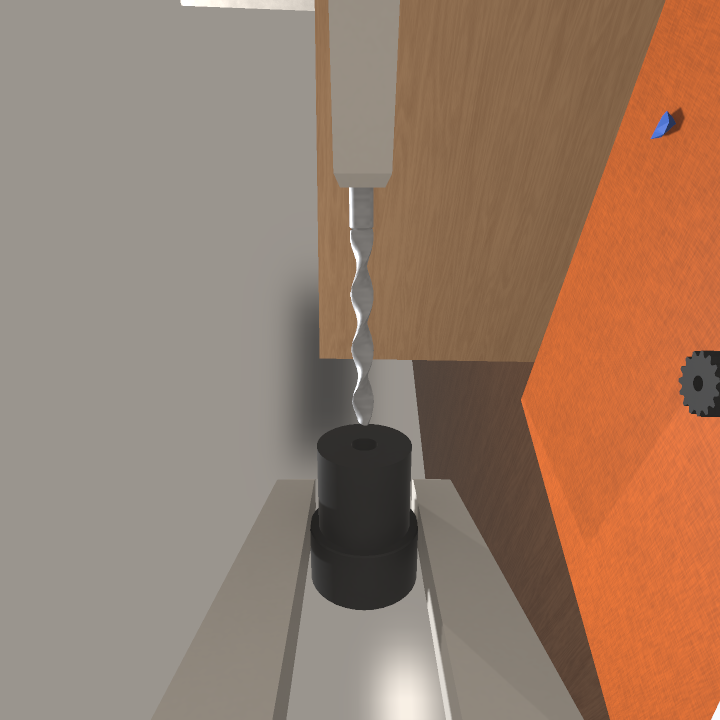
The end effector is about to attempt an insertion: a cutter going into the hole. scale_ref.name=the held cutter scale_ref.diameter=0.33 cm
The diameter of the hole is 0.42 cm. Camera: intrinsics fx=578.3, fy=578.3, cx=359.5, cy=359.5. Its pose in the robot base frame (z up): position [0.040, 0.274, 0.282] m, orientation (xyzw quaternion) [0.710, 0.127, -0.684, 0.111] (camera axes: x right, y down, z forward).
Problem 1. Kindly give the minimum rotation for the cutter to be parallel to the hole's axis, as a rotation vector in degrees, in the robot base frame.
[-1, 0, 0]

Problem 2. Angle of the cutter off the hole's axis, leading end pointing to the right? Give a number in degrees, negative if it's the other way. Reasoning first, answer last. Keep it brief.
Leading end at [363, 421]
30 mm back along its center line: [361, 222]
If it were straight, that would be at [363, 222]
The difference has a component of 2.0 px to the left
At about 7.29 px/mm, that's 2.0 / 7.29 = 0.3 mm
Its rear end leans asin(0.3 / 30) = 1° that way, so its leading end points to the right
Final answer: 1

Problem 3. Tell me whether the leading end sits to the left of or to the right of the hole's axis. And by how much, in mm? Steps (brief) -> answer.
Leading end at [363, 421], hole at [364, 444]
Gap along the axis ≈ 4.0 mm
Pushed straight in, it lands at [363, 444]
Its miss has a component of 1.2 px to the left
Scale that way ≈ 6.38 px/mm
Offset = 1.2 / 6.38 = 0.2 mm
Final answer: Left, 0.2 mm

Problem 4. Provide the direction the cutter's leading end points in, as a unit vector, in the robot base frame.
[0.00, -1.00, -0.04]
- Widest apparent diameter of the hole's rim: 26 px
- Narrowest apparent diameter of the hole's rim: 12 px
